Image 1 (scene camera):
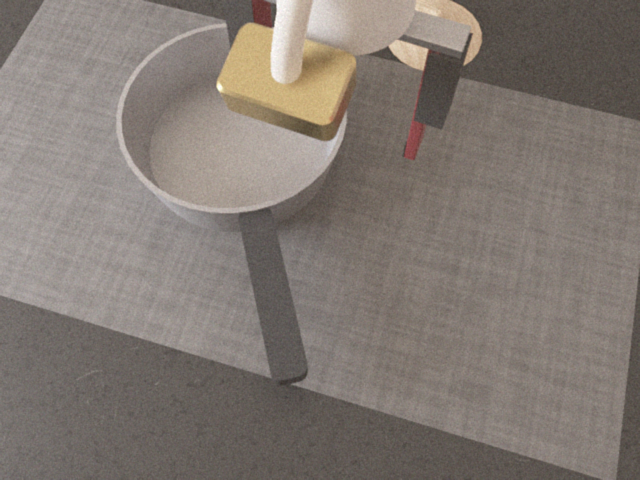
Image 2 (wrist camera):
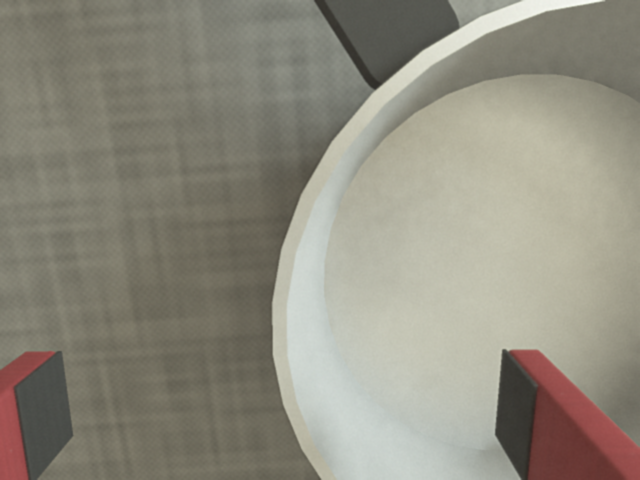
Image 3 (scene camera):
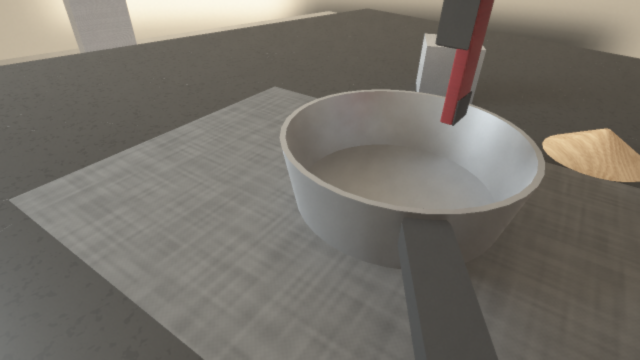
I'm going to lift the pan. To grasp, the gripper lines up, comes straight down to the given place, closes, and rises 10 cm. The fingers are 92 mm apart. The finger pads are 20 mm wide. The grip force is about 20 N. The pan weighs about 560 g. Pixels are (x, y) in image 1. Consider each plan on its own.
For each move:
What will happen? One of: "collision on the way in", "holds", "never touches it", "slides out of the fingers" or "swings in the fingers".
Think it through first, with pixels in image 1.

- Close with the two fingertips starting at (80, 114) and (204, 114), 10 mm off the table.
Way in: clear.
The fingers overlap it by 37 mm from their tips.
Width at the pads: 17 mm
Once gripped, the pads press on it about 15° from head-on.
Weight: about 560 g
Center of mass: (238, 144), 76 mm horizontally from the middle of where it's gripped
That's more twist than the pads can resist.
Answer: swings in the fingers

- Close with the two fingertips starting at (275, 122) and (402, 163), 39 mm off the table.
Way in: clear.
The fingers overlap it by 8 mm from their tips.
Width at the pads: 7 mm
Once gripped, the pads press on it about 10° from head-on.
Weight: about 560 g
Center of mass: (238, 144), 72 mm horizontally from the middle of where it's gripped
That's more twist than the pads can resist.
Answer: swings in the fingers
